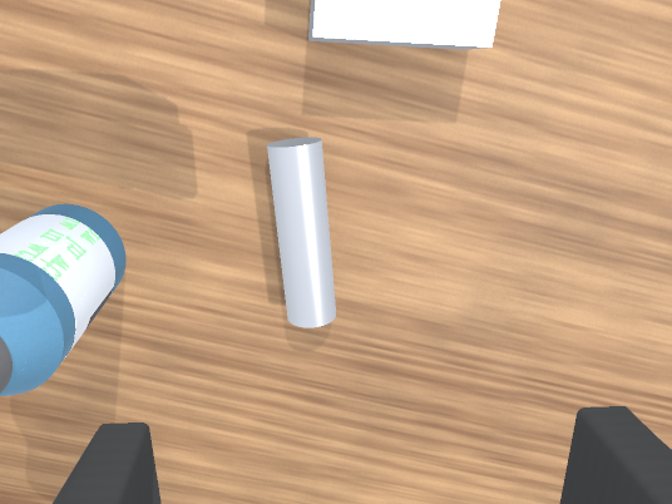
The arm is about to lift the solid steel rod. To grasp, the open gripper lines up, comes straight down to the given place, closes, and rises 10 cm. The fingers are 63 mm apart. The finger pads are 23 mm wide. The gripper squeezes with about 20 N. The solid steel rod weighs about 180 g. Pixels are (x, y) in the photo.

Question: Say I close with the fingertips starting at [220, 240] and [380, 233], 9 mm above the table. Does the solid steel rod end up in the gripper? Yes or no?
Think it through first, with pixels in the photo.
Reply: Way in: clear.
The fingers overlap it by 11 mm from their tips.
Width at the pads: 19 mm
Once gripped, the pads press on it head-on.
Weight: about 180 g
Center of mass: [303, 234], 2 mm horizontally from the middle of where it's gripped
The pads can hold that.
Answer: Yes
